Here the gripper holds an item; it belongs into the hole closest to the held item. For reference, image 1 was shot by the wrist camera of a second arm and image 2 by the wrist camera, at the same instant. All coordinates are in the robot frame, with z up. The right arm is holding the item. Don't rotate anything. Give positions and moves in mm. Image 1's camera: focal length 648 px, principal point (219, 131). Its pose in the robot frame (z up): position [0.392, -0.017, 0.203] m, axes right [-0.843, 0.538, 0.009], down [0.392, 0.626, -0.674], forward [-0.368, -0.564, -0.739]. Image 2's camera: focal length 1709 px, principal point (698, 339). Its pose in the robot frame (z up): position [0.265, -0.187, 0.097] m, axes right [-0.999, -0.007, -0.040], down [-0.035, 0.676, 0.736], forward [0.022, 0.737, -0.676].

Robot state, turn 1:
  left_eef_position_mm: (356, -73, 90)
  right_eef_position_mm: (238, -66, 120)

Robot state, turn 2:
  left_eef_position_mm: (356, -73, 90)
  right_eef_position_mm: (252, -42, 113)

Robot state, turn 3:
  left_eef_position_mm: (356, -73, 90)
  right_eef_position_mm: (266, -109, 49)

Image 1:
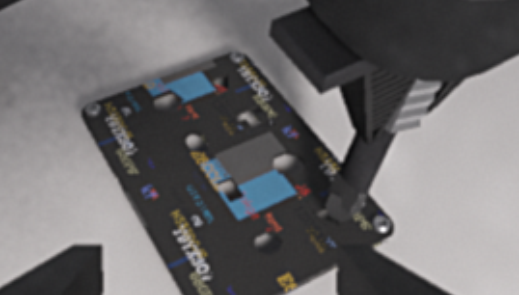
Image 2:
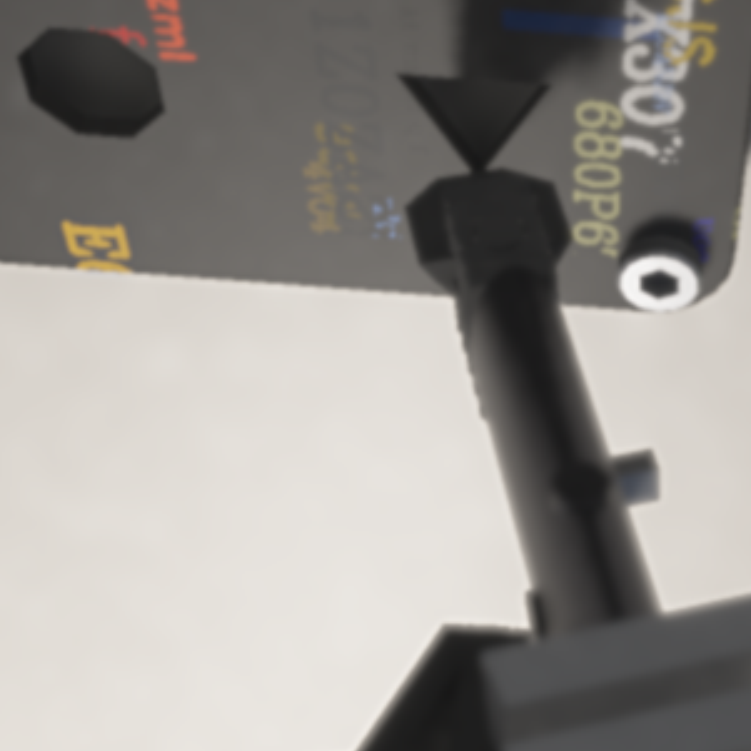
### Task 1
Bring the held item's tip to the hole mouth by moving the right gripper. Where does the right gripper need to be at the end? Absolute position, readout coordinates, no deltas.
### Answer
(266, -113, 46)

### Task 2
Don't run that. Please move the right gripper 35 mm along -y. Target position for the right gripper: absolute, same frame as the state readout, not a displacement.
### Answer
(266, -144, 49)
